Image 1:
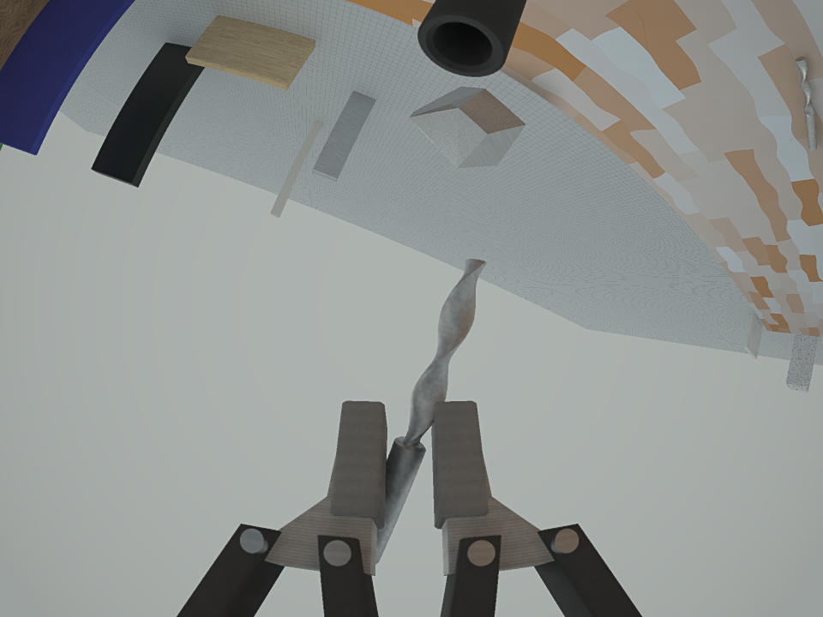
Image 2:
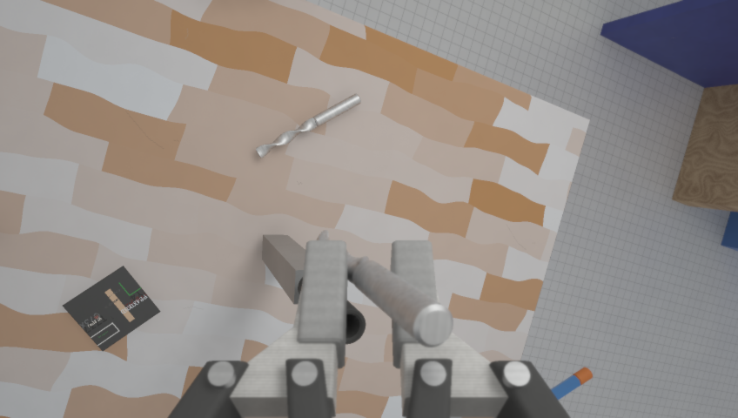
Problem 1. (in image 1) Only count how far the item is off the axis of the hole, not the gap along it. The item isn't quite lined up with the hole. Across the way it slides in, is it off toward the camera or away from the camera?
away
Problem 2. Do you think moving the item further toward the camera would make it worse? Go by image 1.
No
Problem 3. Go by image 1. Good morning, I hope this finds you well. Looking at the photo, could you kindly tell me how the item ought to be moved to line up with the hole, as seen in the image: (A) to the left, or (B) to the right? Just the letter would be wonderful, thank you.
A
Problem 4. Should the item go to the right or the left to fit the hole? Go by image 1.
It should go to the left.
